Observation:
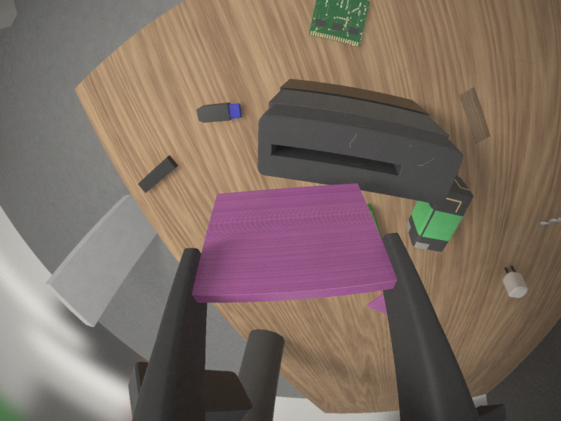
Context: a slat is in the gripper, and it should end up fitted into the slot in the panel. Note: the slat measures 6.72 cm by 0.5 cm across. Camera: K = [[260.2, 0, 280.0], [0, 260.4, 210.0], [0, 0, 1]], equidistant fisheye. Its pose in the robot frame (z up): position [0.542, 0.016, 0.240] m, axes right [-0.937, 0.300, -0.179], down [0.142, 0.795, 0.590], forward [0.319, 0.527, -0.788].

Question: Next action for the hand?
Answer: Tilt the slat's rear end 12° left and 2° closer to the camera, pivoting on its leading end. Turn it 8° clockwise, as seen from its rear end. Move the slat 21.9 mm right and 11.5 mm closer to the camera. Then push it straight in.
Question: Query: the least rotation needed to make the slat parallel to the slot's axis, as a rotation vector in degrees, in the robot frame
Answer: [6, 10, 0]
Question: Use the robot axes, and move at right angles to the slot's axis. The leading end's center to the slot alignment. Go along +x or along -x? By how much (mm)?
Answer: -x, 24.6 mm
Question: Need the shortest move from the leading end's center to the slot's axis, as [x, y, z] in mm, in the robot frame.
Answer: [-24.6, -2.7, 0.0]
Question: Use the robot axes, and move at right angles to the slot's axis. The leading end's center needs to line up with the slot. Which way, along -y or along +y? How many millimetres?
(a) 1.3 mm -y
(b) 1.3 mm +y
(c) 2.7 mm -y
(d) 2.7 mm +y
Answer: c
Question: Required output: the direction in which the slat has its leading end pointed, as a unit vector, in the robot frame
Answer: [0.18, -0.11, -0.98]
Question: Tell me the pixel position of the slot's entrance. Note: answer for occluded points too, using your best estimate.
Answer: (337, 159)
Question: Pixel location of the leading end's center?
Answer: (287, 192)
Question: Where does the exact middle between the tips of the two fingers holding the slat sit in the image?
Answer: (292, 252)
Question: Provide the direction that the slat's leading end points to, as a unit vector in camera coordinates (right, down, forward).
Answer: [-0.02, -0.64, 0.77]
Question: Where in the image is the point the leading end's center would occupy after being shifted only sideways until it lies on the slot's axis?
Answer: (338, 178)
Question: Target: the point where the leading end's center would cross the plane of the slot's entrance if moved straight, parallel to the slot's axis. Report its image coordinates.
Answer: (293, 172)
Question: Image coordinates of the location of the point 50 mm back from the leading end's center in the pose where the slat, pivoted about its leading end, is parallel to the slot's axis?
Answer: (263, 274)
